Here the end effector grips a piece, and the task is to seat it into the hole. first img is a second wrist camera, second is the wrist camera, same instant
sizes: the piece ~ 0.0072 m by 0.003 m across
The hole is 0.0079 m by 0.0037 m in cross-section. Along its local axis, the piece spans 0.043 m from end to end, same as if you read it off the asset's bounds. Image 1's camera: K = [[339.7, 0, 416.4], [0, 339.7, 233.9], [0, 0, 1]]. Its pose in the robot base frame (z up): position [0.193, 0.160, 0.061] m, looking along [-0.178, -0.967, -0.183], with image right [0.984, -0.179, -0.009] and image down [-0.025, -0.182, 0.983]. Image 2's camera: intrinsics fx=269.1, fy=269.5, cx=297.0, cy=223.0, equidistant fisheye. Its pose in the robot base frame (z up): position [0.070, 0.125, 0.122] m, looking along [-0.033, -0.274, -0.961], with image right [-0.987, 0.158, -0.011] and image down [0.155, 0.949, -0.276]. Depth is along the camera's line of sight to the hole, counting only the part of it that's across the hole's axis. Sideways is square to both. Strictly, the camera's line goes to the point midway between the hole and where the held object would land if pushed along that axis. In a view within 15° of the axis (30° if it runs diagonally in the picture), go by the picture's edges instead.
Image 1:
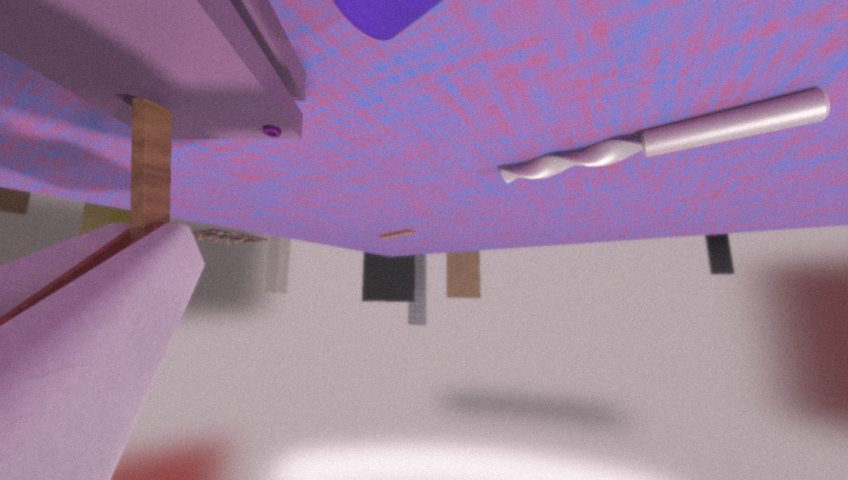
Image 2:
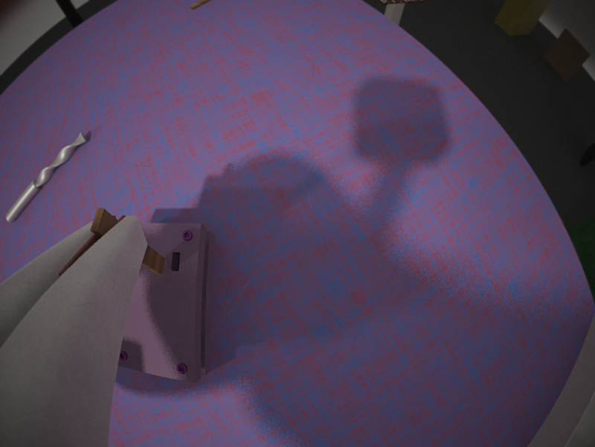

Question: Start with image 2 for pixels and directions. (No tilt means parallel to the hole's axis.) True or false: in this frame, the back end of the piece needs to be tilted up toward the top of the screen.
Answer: False
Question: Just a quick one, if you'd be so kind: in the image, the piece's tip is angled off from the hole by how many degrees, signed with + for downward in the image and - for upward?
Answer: +10°
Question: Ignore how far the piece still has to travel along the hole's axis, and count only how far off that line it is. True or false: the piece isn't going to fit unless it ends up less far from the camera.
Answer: True
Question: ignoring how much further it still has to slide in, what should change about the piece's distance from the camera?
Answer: make it closer
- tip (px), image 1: (153, 105)
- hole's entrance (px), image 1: (137, 104)
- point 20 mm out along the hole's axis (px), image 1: (122, 191)
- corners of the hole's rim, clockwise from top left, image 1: (113, 94), (130, 94), (159, 114), (143, 114)
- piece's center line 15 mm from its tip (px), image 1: (151, 175)
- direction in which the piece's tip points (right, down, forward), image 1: [0.01, -1.00, 0.01]
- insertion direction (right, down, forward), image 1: [0.01, -0.98, 0.18]
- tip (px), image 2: (161, 266)
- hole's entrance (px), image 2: (175, 261)
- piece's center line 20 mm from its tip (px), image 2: (136, 249)
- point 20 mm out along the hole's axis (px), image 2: (151, 252)
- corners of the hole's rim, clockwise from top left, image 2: (172, 251), (180, 252), (178, 271), (170, 270)
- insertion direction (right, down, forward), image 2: [0.01, 0.28, 0.96]
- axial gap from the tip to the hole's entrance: 1.8 mm
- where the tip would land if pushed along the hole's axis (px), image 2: (163, 266)
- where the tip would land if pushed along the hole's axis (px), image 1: (154, 97)
